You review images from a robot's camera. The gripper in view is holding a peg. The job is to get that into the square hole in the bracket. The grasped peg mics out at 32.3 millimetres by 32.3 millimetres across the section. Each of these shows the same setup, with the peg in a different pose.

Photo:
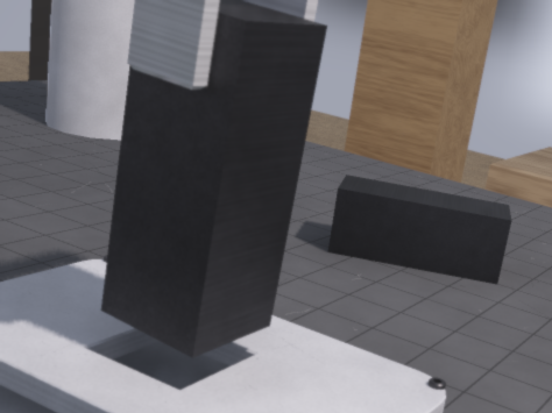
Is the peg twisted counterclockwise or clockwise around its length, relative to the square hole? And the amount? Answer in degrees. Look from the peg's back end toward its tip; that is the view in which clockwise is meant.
2° clockwise
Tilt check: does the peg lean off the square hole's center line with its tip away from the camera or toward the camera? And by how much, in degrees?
2° away
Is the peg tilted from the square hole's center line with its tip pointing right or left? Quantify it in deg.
2° left
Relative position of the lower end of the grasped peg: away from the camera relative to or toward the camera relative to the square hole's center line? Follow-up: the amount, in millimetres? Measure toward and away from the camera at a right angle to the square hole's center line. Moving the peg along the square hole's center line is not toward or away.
0.5 mm toward
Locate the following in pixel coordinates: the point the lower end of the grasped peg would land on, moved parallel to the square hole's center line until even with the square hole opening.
(184,351)
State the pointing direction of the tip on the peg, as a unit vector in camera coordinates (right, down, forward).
[-0.21, 0.91, 0.35]

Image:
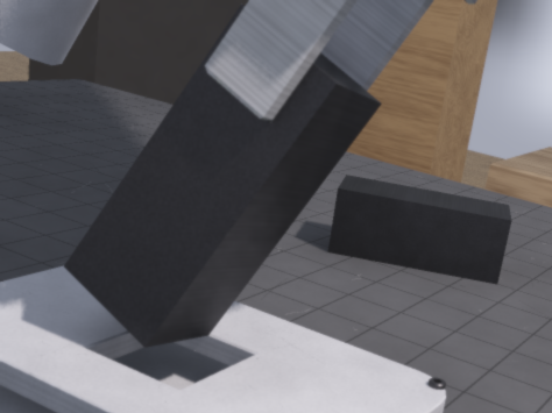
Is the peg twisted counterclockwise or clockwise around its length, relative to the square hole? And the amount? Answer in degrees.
4° counterclockwise
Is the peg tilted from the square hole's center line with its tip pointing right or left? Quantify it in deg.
27° left
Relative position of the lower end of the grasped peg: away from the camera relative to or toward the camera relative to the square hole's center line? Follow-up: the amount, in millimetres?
7.5 mm away
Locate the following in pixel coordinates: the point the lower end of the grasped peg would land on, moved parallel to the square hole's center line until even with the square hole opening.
(136,336)
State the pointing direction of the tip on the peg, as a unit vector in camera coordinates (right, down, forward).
[-0.60, 0.76, 0.25]

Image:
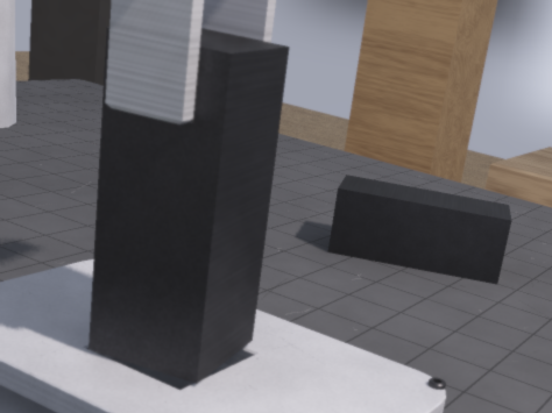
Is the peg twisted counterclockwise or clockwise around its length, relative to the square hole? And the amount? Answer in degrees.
10° counterclockwise
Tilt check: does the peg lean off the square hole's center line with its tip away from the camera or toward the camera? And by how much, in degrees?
1° away
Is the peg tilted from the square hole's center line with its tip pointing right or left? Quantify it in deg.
0°
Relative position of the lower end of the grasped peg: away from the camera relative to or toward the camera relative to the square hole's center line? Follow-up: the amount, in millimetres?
0.1 mm away
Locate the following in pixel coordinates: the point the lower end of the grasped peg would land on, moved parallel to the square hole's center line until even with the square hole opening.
(173,350)
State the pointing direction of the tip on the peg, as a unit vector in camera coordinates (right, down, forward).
[-0.16, 0.93, 0.34]

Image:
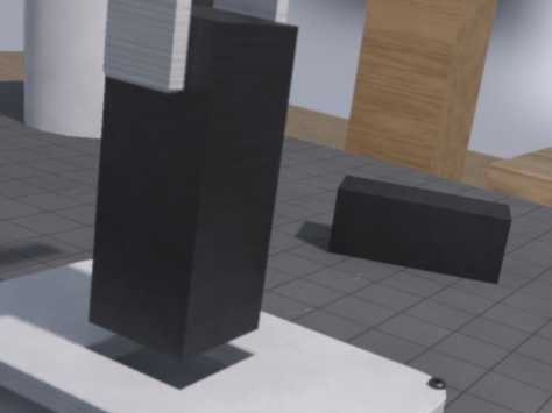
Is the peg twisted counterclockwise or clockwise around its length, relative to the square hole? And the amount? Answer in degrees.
0°
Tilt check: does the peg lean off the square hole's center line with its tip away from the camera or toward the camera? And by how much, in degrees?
0°
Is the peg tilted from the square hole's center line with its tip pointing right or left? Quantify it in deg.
0°
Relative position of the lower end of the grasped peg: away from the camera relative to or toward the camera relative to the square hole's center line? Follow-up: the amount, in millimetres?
0.0 mm
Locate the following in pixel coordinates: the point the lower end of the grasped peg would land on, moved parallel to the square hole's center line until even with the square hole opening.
(173,350)
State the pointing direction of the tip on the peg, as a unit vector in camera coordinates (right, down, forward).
[-0.16, 0.93, 0.32]
